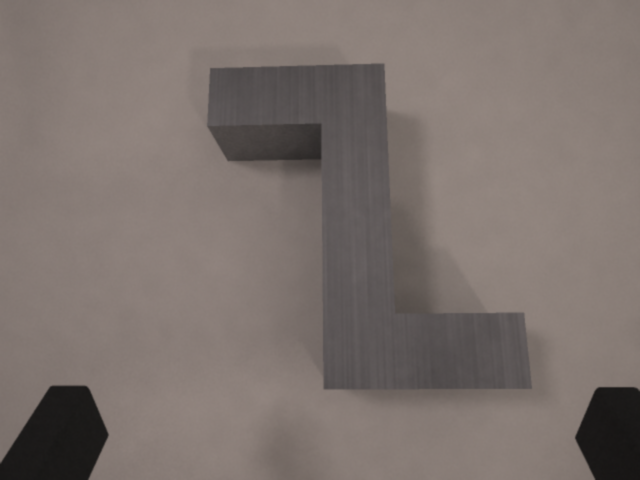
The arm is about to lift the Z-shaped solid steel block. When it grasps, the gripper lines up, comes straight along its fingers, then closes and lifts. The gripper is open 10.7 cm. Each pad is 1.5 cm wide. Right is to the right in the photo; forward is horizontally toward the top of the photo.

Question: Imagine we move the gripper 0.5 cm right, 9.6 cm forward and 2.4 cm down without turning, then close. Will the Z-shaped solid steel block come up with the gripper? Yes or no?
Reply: No

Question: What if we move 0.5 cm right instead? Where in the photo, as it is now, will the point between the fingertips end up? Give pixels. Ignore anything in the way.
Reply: (361, 412)

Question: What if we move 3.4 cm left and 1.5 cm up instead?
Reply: (159, 422)

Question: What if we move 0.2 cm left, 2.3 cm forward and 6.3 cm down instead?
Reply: (332, 322)

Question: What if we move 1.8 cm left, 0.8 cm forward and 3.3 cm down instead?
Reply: (275, 369)

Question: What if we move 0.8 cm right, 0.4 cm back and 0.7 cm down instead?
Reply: (373, 426)

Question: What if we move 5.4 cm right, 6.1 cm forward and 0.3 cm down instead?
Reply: (550, 157)

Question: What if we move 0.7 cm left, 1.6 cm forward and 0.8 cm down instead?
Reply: (308, 337)
